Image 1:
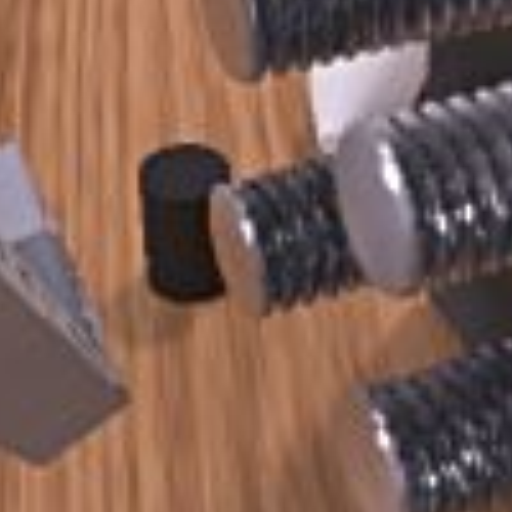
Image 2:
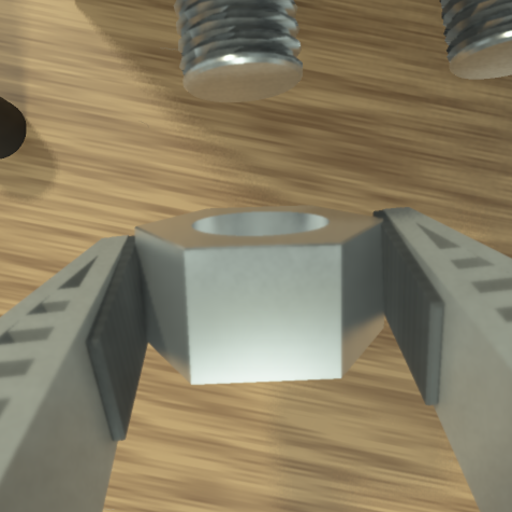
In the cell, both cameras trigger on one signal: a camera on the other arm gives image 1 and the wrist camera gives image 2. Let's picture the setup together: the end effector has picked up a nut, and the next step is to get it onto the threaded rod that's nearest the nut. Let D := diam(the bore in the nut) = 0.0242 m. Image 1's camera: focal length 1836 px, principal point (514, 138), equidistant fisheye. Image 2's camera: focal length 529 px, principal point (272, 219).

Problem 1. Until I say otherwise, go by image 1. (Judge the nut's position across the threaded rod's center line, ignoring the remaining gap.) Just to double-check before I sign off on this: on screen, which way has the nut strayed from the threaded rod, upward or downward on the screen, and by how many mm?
Upward, 4.1 mm
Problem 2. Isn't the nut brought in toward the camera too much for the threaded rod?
Yes
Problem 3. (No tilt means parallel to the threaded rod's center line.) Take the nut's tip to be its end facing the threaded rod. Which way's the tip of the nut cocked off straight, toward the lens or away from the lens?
Toward
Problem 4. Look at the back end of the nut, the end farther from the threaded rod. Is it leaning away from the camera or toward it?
Away
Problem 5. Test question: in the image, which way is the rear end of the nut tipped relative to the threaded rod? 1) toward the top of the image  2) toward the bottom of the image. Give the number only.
2
